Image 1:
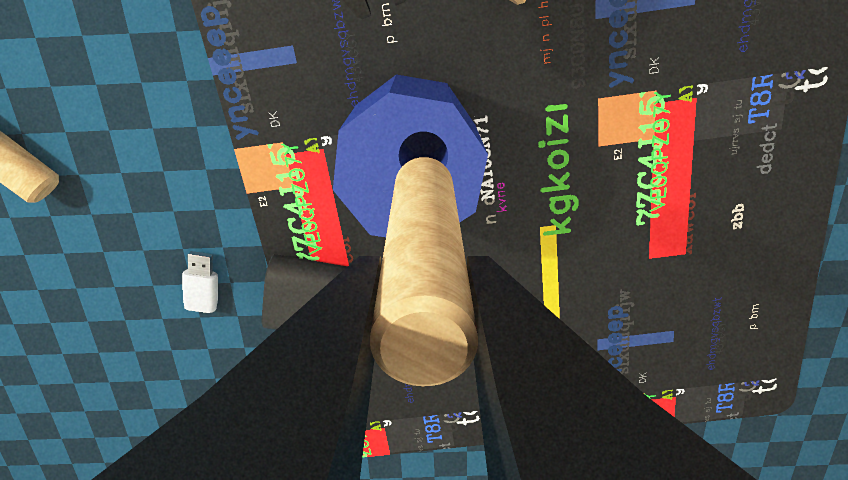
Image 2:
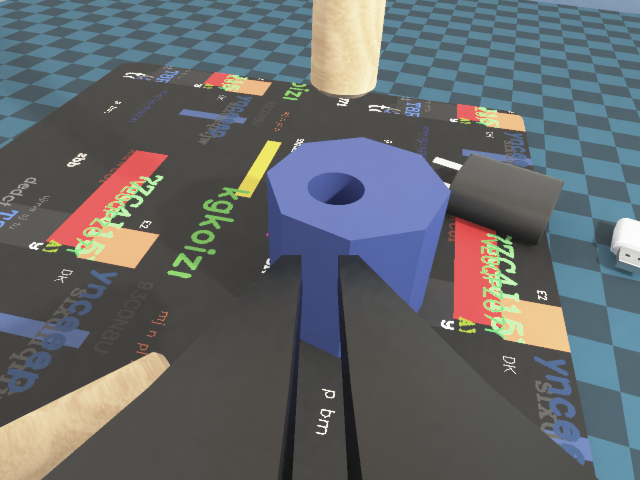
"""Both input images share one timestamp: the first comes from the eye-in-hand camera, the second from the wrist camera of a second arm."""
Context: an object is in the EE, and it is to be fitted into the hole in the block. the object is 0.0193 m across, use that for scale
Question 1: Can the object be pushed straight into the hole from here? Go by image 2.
Yes. It's lined up and straight, so slide it straight in.
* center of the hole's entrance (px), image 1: (423, 156)
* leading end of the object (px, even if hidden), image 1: (423, 183)
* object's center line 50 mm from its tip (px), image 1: (423, 245)
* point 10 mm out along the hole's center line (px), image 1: (423, 162)
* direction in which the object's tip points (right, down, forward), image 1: [0.00, -0.41, 0.91]
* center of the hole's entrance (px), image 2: (336, 188)
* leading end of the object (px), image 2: (342, 87)
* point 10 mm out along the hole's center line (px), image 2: (338, 162)
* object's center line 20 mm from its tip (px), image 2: (348, 16)
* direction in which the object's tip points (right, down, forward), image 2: [-0.04, 0.76, 0.65]
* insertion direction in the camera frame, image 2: [-0.04, 0.76, 0.65]
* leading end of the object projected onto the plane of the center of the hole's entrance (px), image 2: (335, 187)
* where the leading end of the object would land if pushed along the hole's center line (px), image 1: (423, 156)
